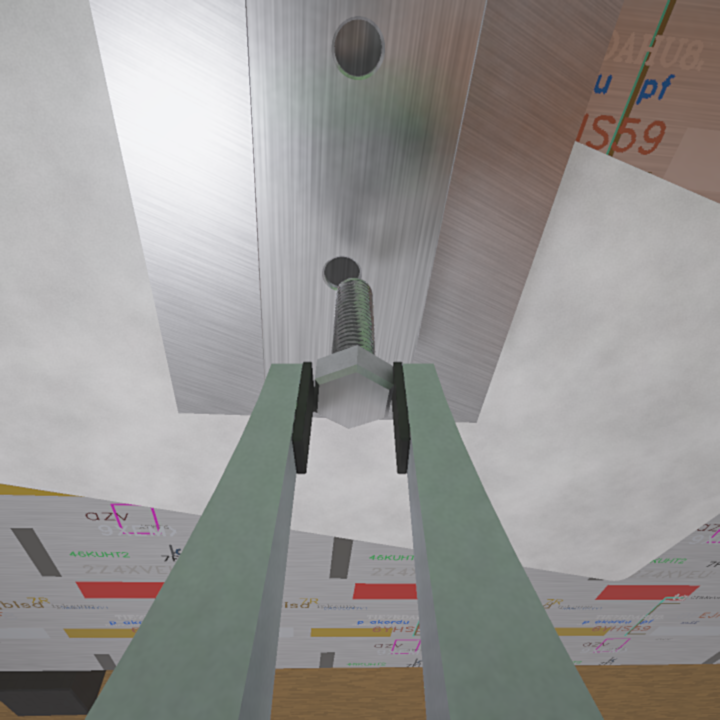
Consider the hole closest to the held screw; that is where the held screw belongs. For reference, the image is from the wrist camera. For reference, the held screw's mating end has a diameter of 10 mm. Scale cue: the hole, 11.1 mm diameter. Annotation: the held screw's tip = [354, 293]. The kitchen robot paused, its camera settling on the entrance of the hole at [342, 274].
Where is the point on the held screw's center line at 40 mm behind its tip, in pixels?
[352, 395]
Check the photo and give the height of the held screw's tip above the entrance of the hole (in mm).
19 mm
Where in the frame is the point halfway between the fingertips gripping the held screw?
[352, 378]
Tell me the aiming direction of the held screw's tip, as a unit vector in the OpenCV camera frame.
[0.00, -0.63, 0.78]
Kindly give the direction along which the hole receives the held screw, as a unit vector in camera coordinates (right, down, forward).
[-0.04, -0.63, 0.78]
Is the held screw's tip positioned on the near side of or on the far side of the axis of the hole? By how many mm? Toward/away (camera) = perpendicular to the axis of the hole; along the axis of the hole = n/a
near side, 4 mm
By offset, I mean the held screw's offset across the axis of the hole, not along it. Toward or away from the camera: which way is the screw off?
Toward the camera
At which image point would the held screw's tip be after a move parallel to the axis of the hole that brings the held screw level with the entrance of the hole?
[352, 260]
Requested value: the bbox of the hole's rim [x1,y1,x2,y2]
[324, 257, 360, 289]
